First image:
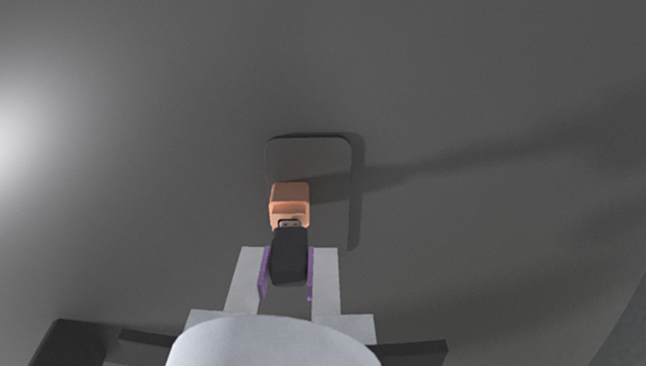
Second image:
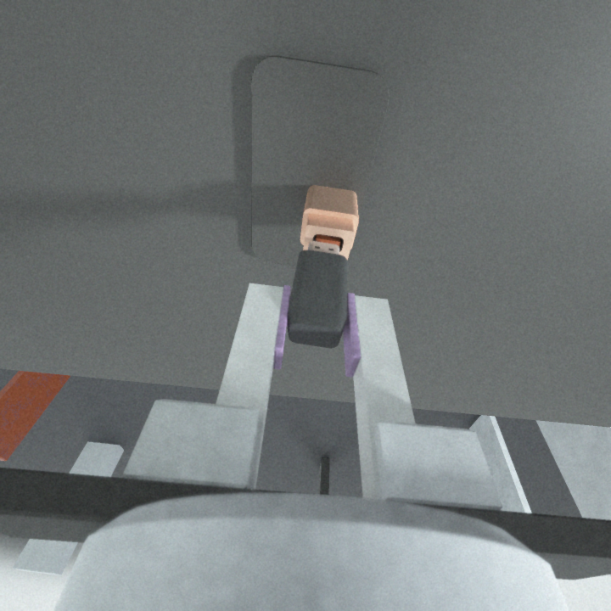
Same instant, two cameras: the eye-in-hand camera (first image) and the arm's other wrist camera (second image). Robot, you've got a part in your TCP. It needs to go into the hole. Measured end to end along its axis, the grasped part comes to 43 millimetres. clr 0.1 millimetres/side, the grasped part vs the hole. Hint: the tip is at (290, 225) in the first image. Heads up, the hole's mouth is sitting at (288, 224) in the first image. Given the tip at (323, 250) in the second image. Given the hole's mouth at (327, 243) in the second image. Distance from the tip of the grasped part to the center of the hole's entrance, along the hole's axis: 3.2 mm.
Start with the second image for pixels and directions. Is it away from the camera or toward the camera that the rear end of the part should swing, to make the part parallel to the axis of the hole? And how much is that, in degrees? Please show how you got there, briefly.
Tip at (323, 250)
30 mm back along its center line: (317, 305)
If it were straight, that would be at (319, 303)
The difference has a component of 2.2 px away from the camera
At about 2.34 px/mm, that's 2.2 / 2.34 = 0.9 mm
Its rear end leans asin(0.9 / 30) = 2° that way, so its tip points toward the camera
Final answer: toward, 2°
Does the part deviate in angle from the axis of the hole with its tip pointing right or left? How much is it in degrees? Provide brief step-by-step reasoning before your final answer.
Tip at (323, 250)
30 mm back along its center line: (317, 305)
If it were straight, that would be at (319, 303)
The difference has a component of 1.4 px left
At about 3.2 px/mm, that's 1.4 / 3.2 = 0.4 mm
Its rear end leans asin(0.4 / 30) = 1° that way, so its tip points right
Final answer: right, 1°
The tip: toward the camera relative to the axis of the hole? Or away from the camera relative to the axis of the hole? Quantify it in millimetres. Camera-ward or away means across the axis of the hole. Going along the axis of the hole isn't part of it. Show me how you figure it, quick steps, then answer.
The second image: tip at (323, 250), hole at (327, 243)
The first image: tip at (290, 225), hole at (288, 224)
Let g be the gap along the axis, d the offset away from the second image's camera, and s the offset to the right in the second image
s ≈ -1.5 mm
In the second image it looks 2.5 mm out along the axis: 0.53 g + 0.85 d + 0.01 s = 2.5
In the first image it looks 0.8 mm out along the axis: 0.56 g - 0.81 d + 0.17 s = 0.8
Solving: g = 3.2 mm, d = 0.9 mm
Final answer: away, 0.9 mm
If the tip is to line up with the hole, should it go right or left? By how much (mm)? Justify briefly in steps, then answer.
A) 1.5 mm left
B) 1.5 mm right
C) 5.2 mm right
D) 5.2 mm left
Tip at (323, 250), hole at (327, 243)
Gap along the axis ≈ 3.2 mm
Pushed straight in, it lands at (323, 245)
Its miss has a component of 3.8 px left
Scale that way ≈ 2.58 px/mm
Offset = 3.8 / 2.58 = 1.5 mm
Final answer: B
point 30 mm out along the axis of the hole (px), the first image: (286, 260)
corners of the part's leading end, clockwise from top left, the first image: (279, 220), (301, 220), (302, 231), (280, 231)
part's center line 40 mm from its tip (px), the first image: (288, 275)
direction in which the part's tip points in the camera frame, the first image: [-0.05, -0.43, 0.90]
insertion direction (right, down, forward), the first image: [-0.04, -0.46, 0.89]
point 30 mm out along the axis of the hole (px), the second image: (324, 294)
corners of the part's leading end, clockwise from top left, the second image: (309, 240), (340, 244), (337, 259), (307, 254)
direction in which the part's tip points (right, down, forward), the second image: [0.10, -0.70, 0.70]
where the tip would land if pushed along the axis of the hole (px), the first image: (291, 222)
